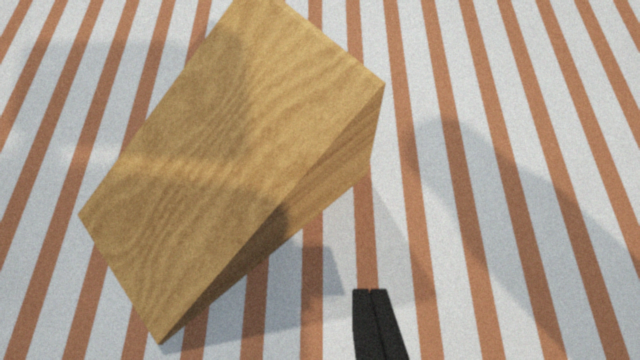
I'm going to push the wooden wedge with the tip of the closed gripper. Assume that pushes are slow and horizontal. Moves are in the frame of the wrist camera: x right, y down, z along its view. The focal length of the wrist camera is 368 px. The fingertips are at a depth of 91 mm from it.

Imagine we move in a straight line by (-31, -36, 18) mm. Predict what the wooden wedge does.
It slides along with almost no turn.

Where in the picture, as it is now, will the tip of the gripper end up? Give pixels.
(257, 167)

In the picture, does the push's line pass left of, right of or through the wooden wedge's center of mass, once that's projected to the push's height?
Through it
